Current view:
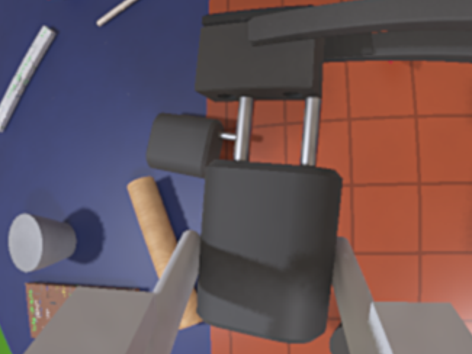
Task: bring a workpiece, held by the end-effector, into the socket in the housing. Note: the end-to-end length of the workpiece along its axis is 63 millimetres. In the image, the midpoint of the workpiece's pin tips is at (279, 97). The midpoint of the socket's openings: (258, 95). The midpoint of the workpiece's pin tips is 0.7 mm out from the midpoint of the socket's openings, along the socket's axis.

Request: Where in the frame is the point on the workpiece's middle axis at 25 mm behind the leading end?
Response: (271, 189)

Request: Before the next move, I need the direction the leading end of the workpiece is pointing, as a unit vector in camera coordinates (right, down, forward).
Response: [0.09, -0.99, -0.12]

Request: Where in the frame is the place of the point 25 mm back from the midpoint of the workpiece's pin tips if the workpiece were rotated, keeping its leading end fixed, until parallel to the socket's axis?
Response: (274, 189)

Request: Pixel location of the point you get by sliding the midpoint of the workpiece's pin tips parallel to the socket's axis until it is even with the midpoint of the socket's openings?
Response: (280, 94)

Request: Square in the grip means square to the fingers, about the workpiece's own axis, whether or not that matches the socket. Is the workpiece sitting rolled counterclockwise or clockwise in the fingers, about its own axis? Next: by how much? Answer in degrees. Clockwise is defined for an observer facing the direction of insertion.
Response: 22° counterclockwise

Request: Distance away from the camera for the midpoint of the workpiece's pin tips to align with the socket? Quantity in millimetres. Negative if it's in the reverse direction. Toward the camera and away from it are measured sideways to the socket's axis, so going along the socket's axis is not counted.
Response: 2

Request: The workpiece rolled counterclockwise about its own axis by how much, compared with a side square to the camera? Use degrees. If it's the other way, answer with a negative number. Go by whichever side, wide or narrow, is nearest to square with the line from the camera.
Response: 22

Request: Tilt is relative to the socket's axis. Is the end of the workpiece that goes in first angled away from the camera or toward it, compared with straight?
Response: toward

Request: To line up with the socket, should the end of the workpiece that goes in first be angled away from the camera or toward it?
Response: away

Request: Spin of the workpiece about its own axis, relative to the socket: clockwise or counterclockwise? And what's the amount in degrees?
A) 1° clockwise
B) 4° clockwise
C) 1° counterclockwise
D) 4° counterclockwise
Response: D

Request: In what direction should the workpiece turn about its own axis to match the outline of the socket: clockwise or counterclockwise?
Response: Clockwise
